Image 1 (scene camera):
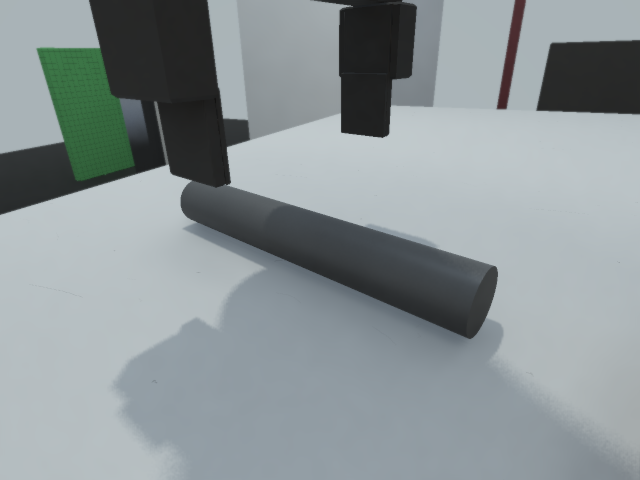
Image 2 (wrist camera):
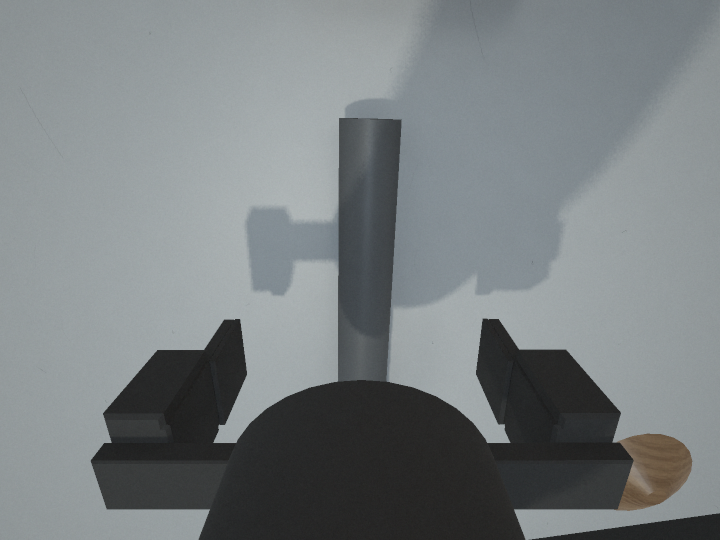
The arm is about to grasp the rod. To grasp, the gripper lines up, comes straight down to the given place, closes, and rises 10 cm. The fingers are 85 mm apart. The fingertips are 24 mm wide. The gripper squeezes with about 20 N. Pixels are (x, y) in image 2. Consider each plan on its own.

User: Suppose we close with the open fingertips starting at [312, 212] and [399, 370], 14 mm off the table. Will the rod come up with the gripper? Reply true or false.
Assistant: false

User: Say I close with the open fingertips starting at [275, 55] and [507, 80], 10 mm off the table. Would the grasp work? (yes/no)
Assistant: no

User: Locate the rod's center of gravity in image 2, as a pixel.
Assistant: [364, 301]

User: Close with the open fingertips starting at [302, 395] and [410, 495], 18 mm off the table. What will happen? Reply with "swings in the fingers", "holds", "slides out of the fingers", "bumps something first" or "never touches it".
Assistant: slides out of the fingers

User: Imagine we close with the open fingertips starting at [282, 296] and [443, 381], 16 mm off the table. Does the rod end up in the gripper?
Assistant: No.

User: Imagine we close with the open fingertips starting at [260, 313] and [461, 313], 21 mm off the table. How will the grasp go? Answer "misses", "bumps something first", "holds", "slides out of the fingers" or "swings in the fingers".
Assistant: slides out of the fingers

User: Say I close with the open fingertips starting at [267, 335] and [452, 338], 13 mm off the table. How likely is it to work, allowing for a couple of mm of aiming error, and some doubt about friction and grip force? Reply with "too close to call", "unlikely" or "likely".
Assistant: likely

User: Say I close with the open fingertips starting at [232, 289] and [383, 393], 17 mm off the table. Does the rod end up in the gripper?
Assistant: No.
